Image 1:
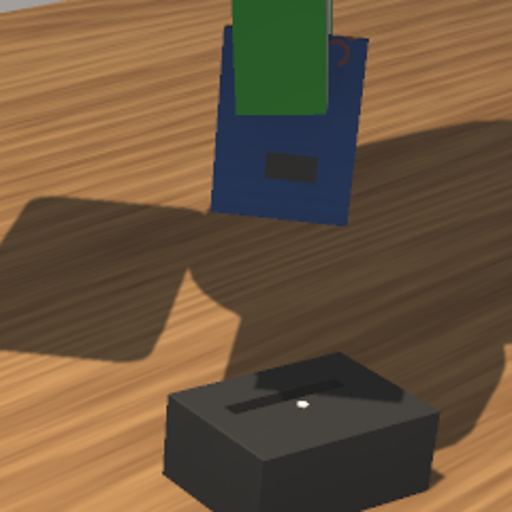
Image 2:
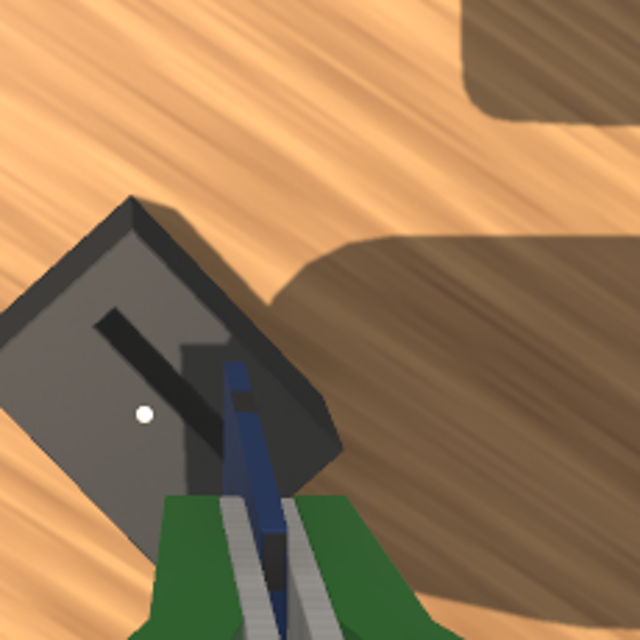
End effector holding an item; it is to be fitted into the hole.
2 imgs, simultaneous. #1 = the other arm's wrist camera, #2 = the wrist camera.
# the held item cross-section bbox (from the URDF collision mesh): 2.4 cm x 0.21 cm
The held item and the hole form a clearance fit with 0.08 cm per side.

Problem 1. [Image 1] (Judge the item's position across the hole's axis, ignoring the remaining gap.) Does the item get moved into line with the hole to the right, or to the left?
right
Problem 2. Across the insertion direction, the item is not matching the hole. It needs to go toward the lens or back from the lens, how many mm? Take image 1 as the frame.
Toward the lens, 5.0 mm.
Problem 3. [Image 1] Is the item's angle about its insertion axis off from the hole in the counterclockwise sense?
No.
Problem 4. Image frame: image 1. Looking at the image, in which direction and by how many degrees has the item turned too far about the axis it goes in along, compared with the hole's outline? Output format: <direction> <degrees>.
clockwise 43
